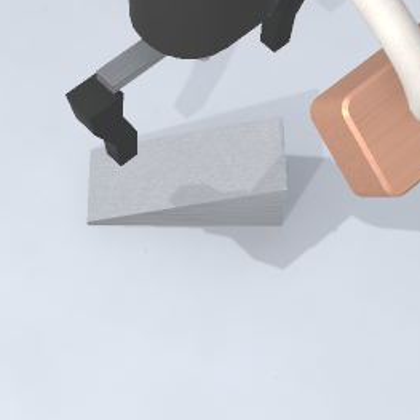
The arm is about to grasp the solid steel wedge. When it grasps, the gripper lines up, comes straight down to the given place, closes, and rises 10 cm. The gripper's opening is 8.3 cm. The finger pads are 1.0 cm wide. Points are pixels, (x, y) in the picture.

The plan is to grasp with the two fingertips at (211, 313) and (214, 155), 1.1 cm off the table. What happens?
A finger hits the solid steel wedge on the way in.
